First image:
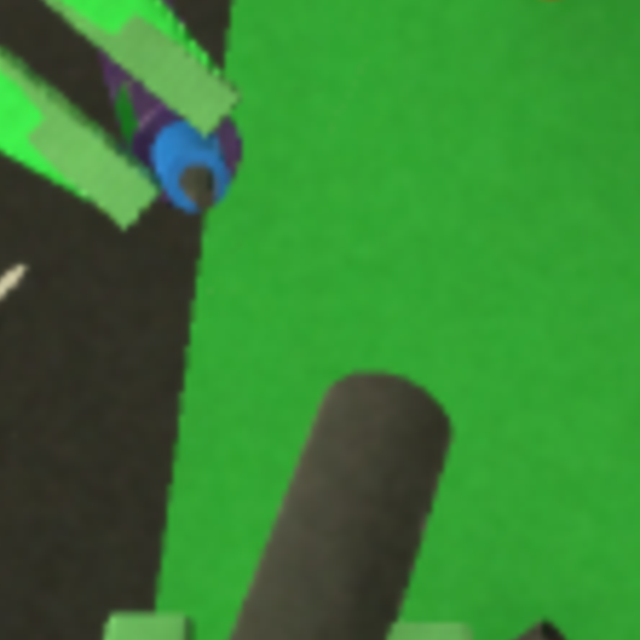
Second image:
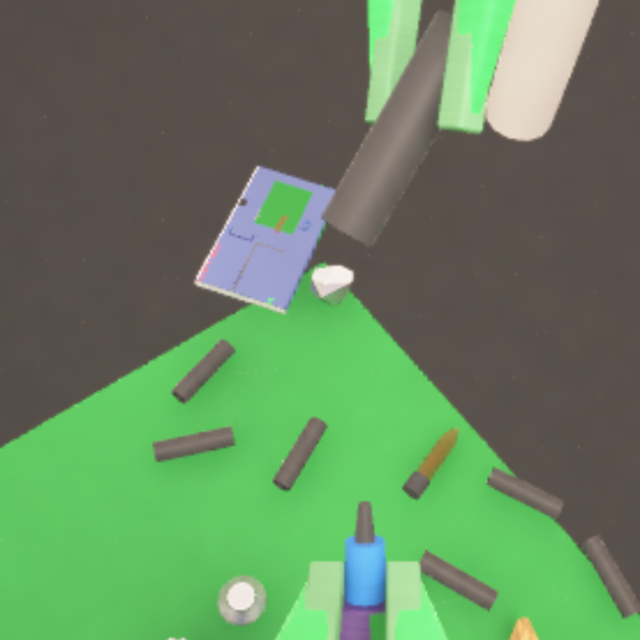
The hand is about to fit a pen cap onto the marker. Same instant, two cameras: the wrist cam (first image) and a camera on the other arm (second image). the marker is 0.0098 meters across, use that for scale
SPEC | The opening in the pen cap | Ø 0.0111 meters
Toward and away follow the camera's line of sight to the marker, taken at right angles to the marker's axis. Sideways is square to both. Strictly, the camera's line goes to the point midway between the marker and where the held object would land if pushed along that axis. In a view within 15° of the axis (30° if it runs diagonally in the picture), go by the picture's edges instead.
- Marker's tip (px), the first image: [204, 200]
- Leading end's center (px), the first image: [386, 421]
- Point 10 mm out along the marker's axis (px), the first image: [214, 224]
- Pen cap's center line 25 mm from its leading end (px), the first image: [322, 608]
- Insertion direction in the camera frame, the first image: [-0.15, -0.23, 0.96]
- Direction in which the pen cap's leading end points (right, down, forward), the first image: [0.28, -0.52, 0.81]
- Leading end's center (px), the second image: [346, 232]
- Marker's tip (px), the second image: [364, 503]
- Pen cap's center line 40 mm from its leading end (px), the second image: [435, 77]
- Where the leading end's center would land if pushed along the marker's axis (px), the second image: [349, 489]
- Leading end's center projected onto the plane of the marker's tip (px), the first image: [287, 227]
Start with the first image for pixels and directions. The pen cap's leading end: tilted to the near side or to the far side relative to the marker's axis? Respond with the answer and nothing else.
Near side
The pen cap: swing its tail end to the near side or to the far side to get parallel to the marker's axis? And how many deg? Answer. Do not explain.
Near side, 9°
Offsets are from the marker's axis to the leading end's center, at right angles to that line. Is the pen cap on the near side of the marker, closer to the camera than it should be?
No
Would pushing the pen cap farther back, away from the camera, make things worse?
Yes
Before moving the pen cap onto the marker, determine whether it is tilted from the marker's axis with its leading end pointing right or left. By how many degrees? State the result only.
Right, 31°
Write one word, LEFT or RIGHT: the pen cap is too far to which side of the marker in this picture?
RIGHT
